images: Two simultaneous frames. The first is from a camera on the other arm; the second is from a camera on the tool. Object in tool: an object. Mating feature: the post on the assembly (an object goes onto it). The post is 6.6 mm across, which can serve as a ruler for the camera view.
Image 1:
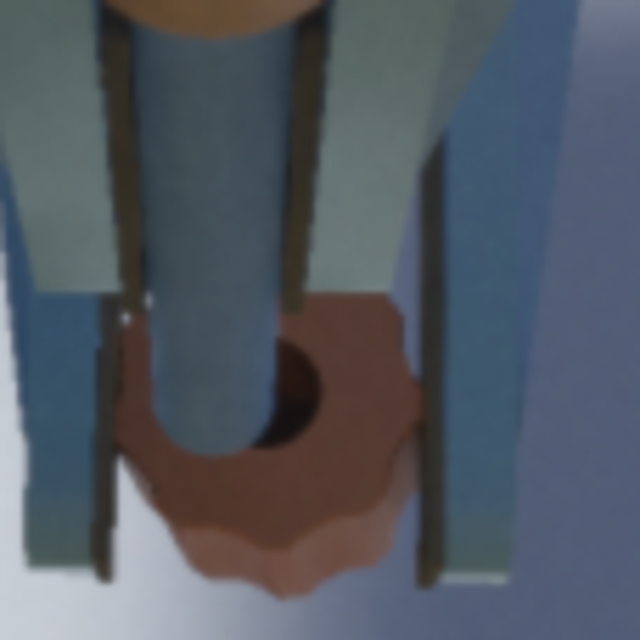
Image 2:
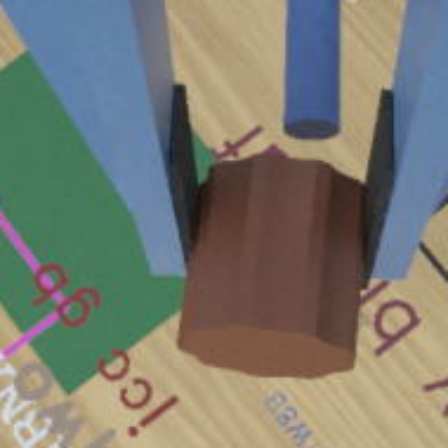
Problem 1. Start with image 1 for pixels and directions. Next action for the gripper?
Swing the object's rear end 4.4° left and 5.0° to the near side, pivoting on its leading end. Shift the object 2.9 mm left and 3.3 mm to the near side. Then guide it straight on.
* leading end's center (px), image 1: [264, 392]
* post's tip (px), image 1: [213, 399]
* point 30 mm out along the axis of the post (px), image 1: [213, 538]
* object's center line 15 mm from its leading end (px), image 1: [278, 445]
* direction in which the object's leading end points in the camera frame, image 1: [-0.08, -0.27, -0.96]
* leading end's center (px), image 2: [284, 190]
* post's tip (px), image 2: [311, 130]
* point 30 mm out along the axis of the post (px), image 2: [307, 389]
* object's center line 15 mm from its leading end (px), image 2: [270, 319]
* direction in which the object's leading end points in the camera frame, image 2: [0.10, -0.93, 0.35]
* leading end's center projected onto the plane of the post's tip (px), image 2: [286, 118]
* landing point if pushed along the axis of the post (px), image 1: [266, 345]
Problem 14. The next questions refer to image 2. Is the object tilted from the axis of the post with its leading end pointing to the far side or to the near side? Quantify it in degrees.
far side, 5.0°
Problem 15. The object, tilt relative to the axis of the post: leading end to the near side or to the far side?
far side
